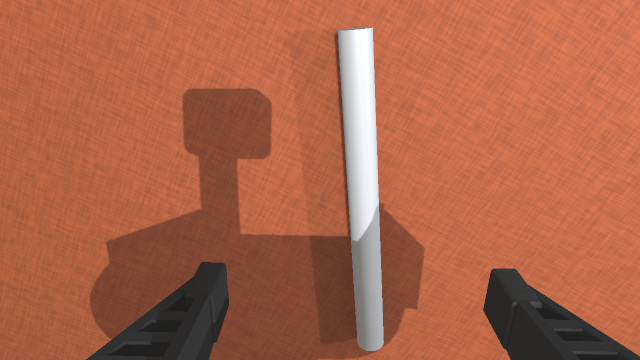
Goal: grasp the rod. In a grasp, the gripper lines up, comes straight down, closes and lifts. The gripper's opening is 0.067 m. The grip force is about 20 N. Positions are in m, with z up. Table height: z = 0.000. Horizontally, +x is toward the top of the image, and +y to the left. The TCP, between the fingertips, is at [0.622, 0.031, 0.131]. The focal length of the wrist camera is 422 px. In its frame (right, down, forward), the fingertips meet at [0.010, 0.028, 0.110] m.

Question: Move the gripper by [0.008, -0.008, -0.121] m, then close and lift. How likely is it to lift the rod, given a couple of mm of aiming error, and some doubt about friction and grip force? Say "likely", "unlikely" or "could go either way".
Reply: could go either way

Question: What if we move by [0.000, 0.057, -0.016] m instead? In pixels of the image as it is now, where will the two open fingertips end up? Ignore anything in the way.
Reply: [48, 250] and [274, 255]

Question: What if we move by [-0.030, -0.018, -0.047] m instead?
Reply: [305, 276] and [477, 280]

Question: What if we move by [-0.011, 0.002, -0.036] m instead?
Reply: [246, 248] and [438, 252]

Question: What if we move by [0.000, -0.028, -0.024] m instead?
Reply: [334, 238] and [549, 243]

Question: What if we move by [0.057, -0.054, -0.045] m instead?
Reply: [419, 43] and [637, 47]

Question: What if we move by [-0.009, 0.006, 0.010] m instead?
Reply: [196, 340] and [470, 346]
